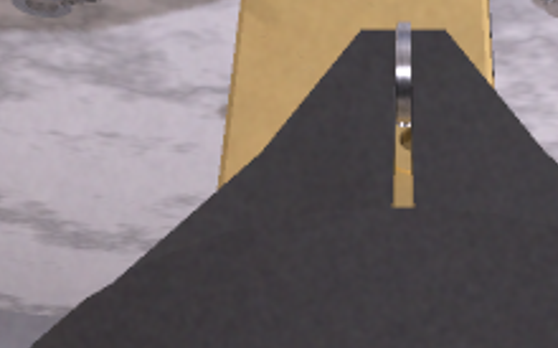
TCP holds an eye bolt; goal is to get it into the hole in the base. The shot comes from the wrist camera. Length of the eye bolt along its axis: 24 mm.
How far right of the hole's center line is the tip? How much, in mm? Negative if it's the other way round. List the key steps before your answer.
Tip at [403, 116], hole at [411, 138]
Gap along the axis ≈ 9.4 mm
Pushed straight in, it lands at [403, 135]
Its miss has a component of 8.4 px left
Scale that way ≈ 5.51 px/mm
Offset = 8.4 / 5.51 = 1.5 mm
Final answer: -1.5
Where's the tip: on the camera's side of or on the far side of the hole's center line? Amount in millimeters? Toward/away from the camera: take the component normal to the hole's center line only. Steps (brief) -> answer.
Tip at [403, 116], hole at [411, 138]
Gap along the axis ≈ 9.4 mm
Pushed straight in, it lands at [403, 135]
Its miss has a component of 3.5 px away from the camera
Scale that way ≈ 5.57 px/mm
Offset = 3.5 / 5.57 = 0.6 mm
Final answer: Far side, 0.6 mm
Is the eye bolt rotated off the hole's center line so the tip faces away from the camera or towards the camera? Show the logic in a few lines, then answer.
If it were straight, the eye bolt would be seen about 20° from end-on
It's seen about 24° from end-on
Its rear end leans 24 - 20 = 4° away from the camera, so its tip points towards the camera
Final answer: Towards
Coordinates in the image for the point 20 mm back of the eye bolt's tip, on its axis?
[403, 60]
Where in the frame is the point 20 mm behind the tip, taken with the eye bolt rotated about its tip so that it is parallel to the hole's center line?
[403, 70]
